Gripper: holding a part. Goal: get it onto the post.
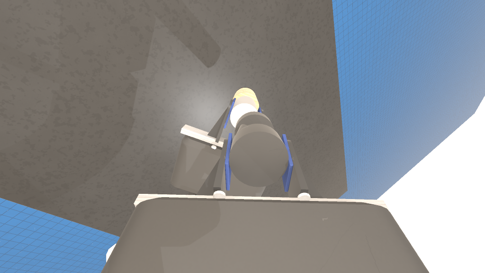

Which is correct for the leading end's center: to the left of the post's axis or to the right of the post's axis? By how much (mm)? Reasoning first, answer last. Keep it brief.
Leading end at x=253, y=129, post at x=244, y=117
Gap along the axis ≈ 16.0 mm
Pushed straight on, it lands at x=253, y=124
Its miss has a component of 8.8 px to the right
Scale that way ≈ 1.13 px/mm
Offset = 8.8 / 1.13 = 7.8 mm
Answer: 7.8 mm right

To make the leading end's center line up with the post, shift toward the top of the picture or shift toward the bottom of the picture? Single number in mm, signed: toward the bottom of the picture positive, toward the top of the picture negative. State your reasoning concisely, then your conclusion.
Leading end at x=253, y=129, post at x=244, y=117
Gap along the axis ≈ 16.0 mm
Pushed straight on, it lands at x=253, y=124
Its miss has a component of 7.2 px toward the bottom of the picture
Scale that way ≈ 1.1 px/mm
Offset = 7.2 / 1.1 = 6.5 mm
Answer: -6.5

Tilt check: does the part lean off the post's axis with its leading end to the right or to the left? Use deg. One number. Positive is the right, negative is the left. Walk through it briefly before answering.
Leading end at x=253, y=129
50 mm back along its center line: x=257, y=150
If it were straight, that would be at x=256, y=153
The difference has a component of 0.3 px to the right
At about 1.73 px/mm, that's 0.3 / 1.73 = 0.2 mm
Its rear end leans asin(0.2 / 50) = 0° that way
Answer: 0

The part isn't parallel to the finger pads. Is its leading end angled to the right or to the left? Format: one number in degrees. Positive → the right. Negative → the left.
0

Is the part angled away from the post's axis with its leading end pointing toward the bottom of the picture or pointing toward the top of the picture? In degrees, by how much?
2° down

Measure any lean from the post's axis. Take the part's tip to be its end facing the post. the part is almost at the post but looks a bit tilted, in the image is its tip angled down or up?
its tip is angled down.

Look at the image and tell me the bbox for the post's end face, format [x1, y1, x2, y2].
[230, 103, 258, 131]

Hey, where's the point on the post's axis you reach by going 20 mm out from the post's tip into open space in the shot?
x=244, y=123

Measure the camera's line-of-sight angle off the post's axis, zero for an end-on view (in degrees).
13

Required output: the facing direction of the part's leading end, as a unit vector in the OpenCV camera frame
[0.01, -0.27, 0.96]
